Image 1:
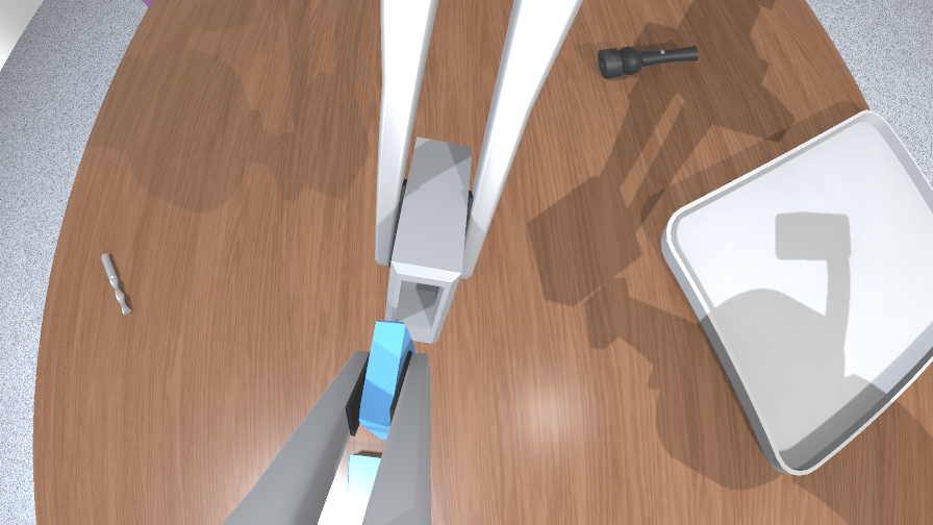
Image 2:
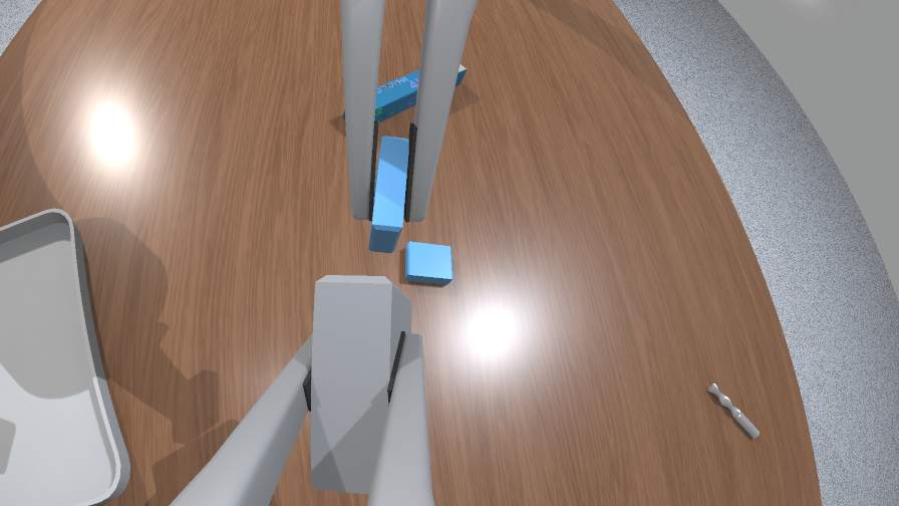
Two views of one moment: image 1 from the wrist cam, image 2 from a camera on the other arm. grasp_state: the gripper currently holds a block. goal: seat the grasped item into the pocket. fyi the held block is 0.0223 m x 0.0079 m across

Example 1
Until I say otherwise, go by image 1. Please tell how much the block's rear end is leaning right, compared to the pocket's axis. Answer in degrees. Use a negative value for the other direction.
-1
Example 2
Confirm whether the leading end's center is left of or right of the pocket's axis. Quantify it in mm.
left, 4.2 mm
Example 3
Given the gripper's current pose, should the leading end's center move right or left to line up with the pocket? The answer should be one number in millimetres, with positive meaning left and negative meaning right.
-4.2
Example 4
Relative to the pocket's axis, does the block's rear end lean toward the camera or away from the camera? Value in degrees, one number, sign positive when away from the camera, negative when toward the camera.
4
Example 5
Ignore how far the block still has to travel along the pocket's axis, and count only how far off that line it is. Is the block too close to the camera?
Yes.
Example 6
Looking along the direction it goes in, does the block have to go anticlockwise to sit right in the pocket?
No
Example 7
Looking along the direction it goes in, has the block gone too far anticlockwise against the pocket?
Yes
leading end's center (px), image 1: [399, 335]
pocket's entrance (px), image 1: [417, 306]
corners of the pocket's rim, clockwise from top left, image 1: [401, 280], [444, 287], [431, 328], [395, 322]
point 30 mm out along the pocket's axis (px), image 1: [405, 403]
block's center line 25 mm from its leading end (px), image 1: [384, 423]
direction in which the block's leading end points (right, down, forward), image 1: [0.10, -0.85, 0.51]
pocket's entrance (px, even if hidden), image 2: [368, 284]
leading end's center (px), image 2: [383, 242]
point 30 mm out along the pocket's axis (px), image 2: [374, 184]
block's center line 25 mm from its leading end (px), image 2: [391, 162]
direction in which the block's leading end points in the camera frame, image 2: [-0.04, 0.96, -0.29]
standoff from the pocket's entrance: 11.6 mm
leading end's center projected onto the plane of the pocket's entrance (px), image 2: [381, 283]
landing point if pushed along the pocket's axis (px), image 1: [404, 299]
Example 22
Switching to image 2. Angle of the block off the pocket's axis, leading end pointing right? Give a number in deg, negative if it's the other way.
-2
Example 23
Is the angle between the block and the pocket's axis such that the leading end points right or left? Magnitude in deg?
left, 2°
